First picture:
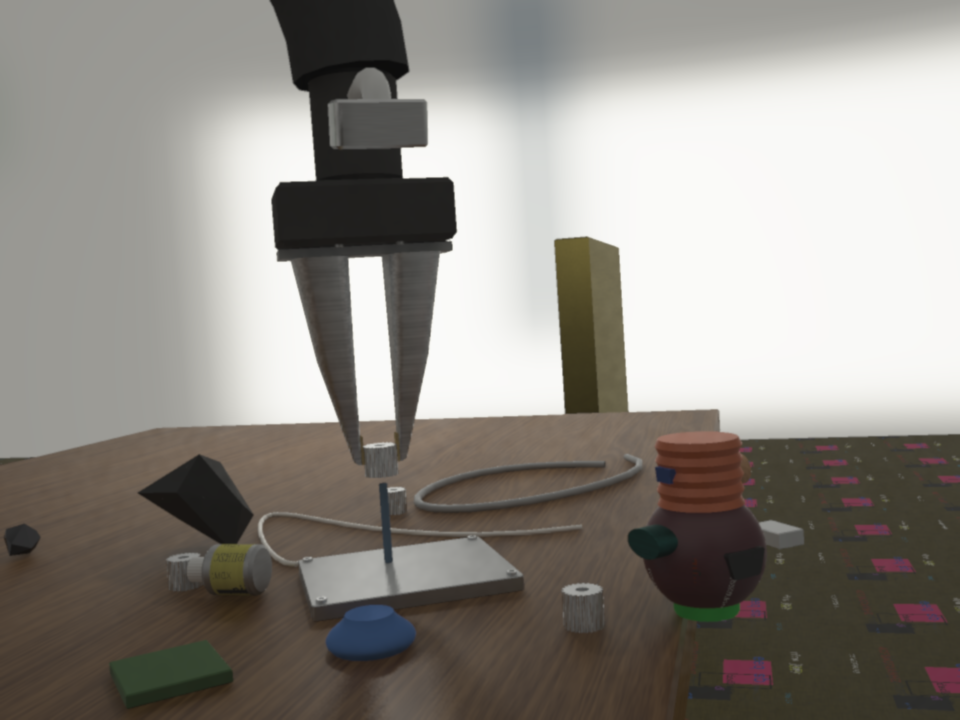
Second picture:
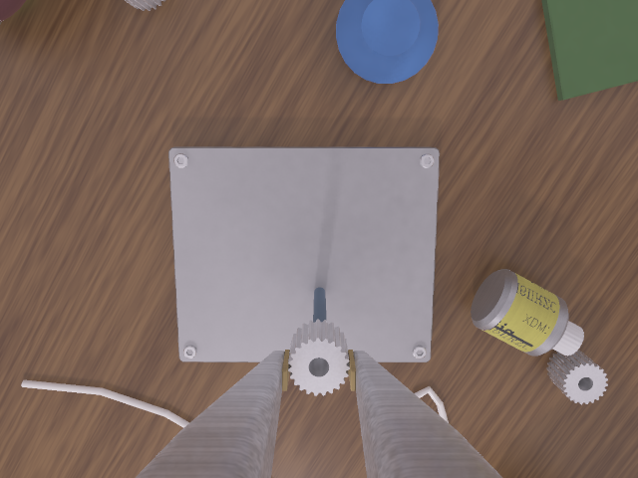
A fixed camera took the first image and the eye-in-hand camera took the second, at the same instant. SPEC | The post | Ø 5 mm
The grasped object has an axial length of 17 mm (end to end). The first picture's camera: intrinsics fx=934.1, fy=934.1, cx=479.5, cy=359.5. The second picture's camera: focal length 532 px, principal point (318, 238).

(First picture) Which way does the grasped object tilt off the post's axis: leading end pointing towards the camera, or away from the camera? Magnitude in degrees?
0 degrees
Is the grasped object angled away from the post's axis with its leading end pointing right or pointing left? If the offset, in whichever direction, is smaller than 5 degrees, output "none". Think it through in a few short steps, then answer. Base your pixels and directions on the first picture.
Leading end at (381, 475)
10 mm back along its center line: (380, 457)
If it were straight, that would be at (380, 457)
The difference has a component of 0.0 px right
At about 1.74 px/mm, that's 0.0 / 1.74 = 0.0 mm
Its back end leans asin(0.0 / 10) = 0° that way
Final answer: none
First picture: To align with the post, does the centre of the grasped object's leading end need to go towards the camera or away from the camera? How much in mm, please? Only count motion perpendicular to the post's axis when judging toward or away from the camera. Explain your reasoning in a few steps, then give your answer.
The first picture: leading end at (381, 475), post at (382, 483)
The second picture: leading end at (318, 345), post at (319, 330)
Let g be the gap along the axis, d the offset away from the first picture's camera, and s the offset to the right in the first picture
s ≈ -0.2 mm
In the first picture it looks 4.8 mm out along the axis: 0.98 g + 0.18 d = 4.8
In the second picture it looks 5.1 mm out along the axis: 0.35 g + 0.92 d - 0.14 s = 5.1
Solving: g = 4.2 mm, d = 3.9 mm
Final answer: 3.9 mm towards
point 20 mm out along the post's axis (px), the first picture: (380, 448)
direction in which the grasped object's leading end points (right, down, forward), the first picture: [0.07, 1.00, 0.06]
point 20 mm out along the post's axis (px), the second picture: (320, 353)
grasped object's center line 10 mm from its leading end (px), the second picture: (318, 357)
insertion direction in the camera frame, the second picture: [0.00, -0.19, 0.98]
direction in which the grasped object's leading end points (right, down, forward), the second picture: [0.00, -0.19, 0.98]
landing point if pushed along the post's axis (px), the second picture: (318, 341)
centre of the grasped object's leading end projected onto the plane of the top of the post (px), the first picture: (382, 482)
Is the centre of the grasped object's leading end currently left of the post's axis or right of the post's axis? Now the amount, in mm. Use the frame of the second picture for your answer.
0.4 mm left
